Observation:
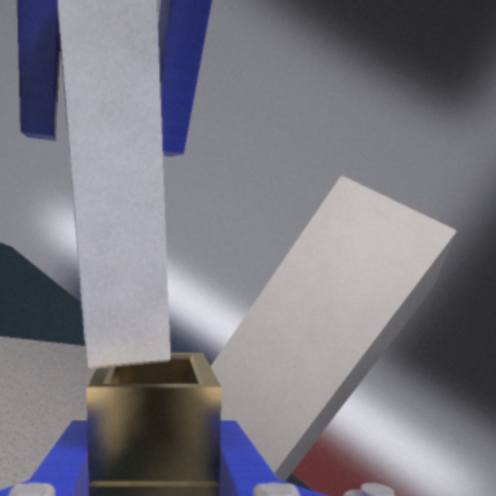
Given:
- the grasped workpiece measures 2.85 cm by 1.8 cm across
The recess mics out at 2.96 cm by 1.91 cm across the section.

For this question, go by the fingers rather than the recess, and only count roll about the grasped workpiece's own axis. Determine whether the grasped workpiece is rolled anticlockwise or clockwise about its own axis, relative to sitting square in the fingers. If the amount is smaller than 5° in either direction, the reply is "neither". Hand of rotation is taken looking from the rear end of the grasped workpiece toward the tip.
neither

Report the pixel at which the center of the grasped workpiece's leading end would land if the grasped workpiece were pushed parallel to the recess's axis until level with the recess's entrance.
(123, 363)

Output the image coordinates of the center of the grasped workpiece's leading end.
(123, 349)

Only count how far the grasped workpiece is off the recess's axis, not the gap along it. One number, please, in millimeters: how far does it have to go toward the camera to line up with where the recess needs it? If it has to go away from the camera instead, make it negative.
+5.2 mm

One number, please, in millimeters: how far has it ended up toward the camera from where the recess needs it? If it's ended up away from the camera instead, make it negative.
-5.2 mm

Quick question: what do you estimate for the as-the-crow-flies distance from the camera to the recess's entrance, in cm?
11.4 cm

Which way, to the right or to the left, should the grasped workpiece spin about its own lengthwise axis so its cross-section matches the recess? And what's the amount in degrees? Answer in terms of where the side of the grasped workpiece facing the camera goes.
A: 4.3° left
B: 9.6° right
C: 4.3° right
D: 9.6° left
D

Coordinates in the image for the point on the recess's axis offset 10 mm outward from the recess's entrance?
(154, 325)

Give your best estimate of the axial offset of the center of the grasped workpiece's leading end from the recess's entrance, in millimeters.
3.5

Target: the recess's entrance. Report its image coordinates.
(154, 367)

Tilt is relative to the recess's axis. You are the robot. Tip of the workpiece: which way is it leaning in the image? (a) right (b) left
a

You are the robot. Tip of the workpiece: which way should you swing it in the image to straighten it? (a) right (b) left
b

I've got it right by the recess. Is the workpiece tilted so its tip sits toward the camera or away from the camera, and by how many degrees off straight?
Tip away from the camera, 5.4°

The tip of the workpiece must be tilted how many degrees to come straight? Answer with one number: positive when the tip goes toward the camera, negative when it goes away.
+5.4°

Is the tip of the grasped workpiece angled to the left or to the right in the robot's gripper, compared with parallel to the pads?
Right

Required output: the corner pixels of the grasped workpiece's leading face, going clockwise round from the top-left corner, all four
(87, 338), (147, 333), (166, 361), (91, 368)
